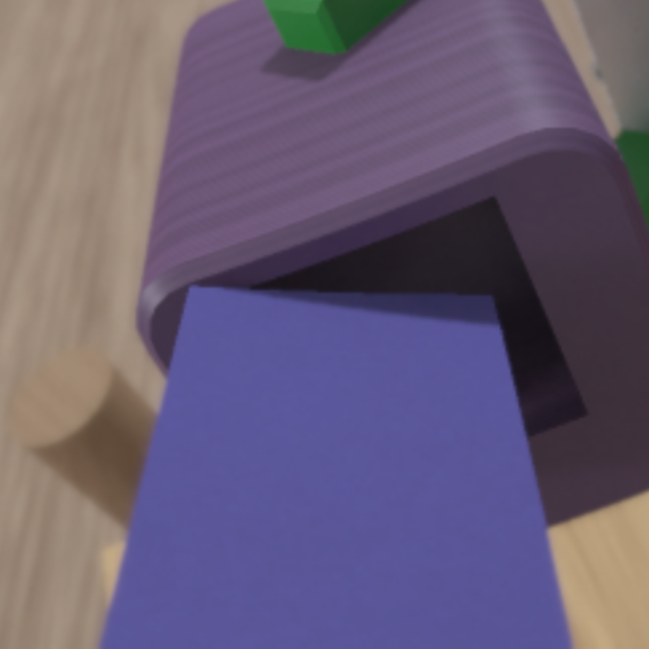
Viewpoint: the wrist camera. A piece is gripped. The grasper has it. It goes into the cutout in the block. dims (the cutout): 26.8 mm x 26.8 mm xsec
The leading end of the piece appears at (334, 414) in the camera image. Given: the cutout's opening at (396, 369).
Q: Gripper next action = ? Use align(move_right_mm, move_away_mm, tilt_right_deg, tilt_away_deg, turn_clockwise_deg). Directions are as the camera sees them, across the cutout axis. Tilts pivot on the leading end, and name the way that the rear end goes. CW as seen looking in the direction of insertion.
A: align(5.5, -1.9, 2, 9, -25)

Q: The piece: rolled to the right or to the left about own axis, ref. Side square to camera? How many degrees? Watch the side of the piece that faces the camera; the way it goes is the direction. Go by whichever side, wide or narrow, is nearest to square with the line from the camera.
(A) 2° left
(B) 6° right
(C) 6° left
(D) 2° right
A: D

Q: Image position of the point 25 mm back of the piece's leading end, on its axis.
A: (330, 620)
